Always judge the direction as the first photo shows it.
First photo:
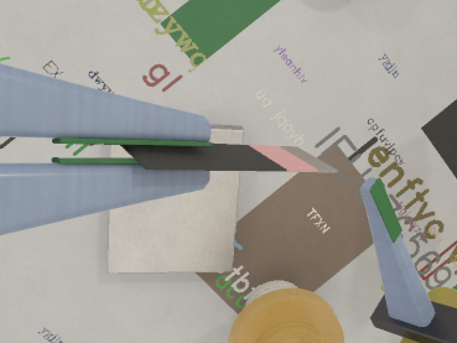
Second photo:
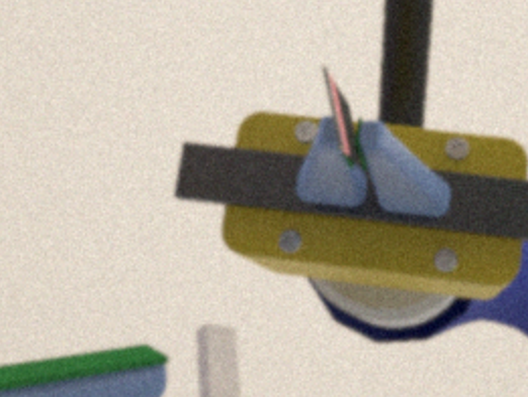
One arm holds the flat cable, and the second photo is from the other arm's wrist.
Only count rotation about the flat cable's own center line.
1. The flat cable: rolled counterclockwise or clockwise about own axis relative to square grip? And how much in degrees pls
19° clockwise
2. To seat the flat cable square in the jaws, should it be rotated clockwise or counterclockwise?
Counterclockwise
